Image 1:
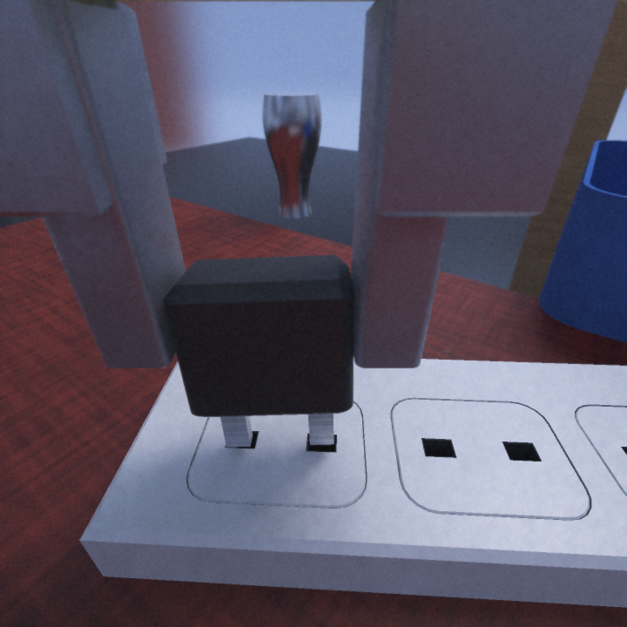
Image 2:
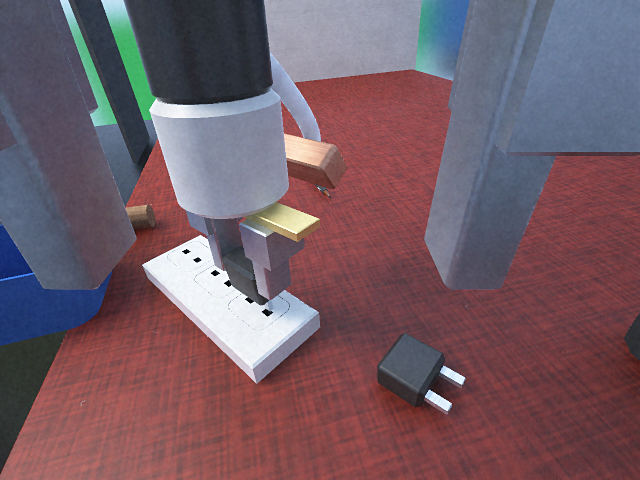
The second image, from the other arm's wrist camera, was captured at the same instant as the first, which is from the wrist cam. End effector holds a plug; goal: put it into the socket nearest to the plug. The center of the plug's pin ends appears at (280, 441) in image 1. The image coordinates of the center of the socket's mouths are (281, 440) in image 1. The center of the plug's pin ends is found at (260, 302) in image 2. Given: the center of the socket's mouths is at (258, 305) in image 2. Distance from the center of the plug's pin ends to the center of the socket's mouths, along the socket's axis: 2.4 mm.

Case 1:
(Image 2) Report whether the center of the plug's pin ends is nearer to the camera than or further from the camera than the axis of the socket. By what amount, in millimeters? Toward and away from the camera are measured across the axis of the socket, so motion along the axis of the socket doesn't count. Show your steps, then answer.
Image 2: lower end at (260, 302), socket at (258, 305)
Image 1: lower end at (280, 441), socket at (281, 440)
Let g be the gap along the axis, d the offset away from image 2's camera, and s the offset to the right in image 2
s ≈ 1.7 mm
In image 2 it looks 2.5 mm out along the axis: 0.72 g + 0.7 d = 2.5
In image 1 it looks -0.1 mm out along the axis: 0.62 g - 0.51 d - 0.6 s = -0.1
Solving: g = 2.4 mm, d = 1.1 mm
Final answer: Further, 1.1 mm

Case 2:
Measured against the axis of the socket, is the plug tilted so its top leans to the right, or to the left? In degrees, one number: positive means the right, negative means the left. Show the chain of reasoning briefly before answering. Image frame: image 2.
Lower end at (260, 302)
30 mm back along its center line: (251, 277)
If it were straight, that would be at (253, 274)
The difference has a component of 2.5 px to the left
At about 1.34 px/mm, that's 2.5 / 1.34 = 1.9 mm
Its top leans asin(1.9 / 30) = 4° that way, so its lower end points to the right
Final answer: -4

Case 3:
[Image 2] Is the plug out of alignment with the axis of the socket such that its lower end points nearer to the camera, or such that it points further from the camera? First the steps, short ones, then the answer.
Lower end at (260, 302)
30 mm back along its center line: (251, 277)
If it were straight, that would be at (253, 274)
The difference has a component of 2.2 px nearer to the camera
At about 0.83 px/mm, that's 2.2 / 0.83 = 2.7 mm
Its top leans asin(2.7 / 30) = 5° that way, so its lower end points further from the camera
Final answer: Further

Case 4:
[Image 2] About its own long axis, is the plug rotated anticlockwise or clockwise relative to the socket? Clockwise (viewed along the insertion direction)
Anticlockwise

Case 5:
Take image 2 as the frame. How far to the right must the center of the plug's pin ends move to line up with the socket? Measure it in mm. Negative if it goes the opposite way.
-1.7

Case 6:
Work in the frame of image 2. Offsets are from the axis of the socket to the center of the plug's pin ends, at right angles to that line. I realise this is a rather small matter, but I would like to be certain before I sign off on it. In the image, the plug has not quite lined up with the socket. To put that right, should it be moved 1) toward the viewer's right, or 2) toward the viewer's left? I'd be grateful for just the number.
2

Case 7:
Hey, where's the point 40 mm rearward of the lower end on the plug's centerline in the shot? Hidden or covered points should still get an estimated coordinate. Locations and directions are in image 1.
(265, 307)

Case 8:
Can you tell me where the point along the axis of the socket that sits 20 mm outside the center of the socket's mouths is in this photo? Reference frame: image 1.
(277, 388)

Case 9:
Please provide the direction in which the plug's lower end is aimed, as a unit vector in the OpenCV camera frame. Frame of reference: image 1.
[0.04, 0.89, 0.46]

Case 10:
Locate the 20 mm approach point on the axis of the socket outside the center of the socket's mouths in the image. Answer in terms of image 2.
(254, 287)

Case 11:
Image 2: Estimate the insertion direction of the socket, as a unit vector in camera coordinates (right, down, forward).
[0.06, 0.82, 0.57]

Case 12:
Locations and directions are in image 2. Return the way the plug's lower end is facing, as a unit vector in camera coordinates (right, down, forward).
[0.09, 0.75, 0.65]

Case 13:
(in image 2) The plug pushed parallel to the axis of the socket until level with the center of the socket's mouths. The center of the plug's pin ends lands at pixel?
(260, 304)

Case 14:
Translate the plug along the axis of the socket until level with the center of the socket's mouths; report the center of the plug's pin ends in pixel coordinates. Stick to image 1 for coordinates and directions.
(281, 447)
